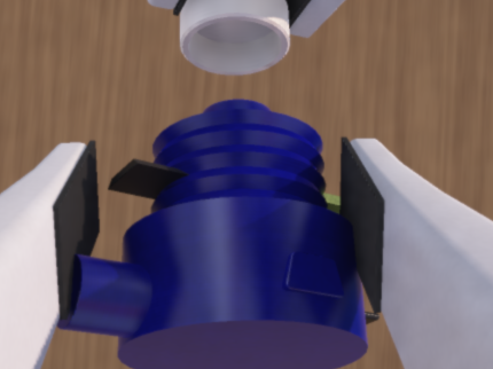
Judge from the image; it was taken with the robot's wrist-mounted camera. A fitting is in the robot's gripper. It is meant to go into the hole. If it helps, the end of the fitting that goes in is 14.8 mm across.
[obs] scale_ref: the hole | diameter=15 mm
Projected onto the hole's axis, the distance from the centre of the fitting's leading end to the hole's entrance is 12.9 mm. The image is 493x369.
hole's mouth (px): [235, 47]
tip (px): [236, 117]
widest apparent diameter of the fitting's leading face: 71 px
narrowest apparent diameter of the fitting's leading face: 34 px
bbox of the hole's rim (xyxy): [188, 20, 281, 71]
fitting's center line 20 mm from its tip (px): [240, 239]
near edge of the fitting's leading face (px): [236, 99]
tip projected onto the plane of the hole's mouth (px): [235, 47]
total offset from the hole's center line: 0.0 mm
